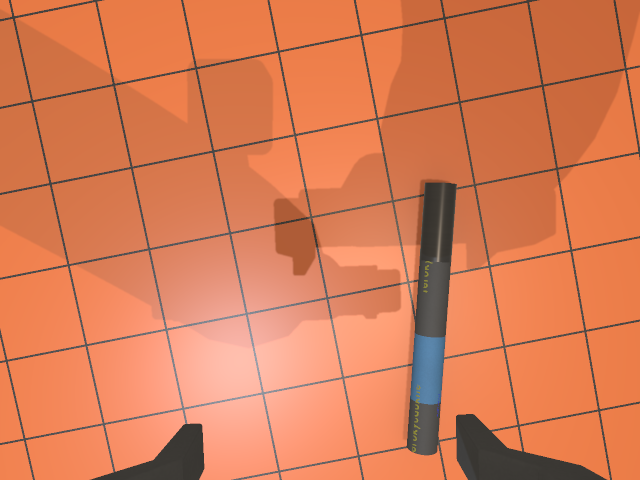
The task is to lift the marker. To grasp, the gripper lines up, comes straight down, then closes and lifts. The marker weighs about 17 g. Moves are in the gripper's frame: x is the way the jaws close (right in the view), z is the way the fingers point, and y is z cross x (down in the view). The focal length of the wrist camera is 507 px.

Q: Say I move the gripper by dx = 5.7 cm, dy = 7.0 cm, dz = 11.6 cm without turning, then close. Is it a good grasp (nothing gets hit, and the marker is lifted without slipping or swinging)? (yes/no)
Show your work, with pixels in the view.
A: Open fingertips: (368, 472) and (508, 467)
Their height above the table: 1.0 cm
Way in: clear.
Between the pads: nothing. They close 0.3 cm to the side of it.
Answer: no
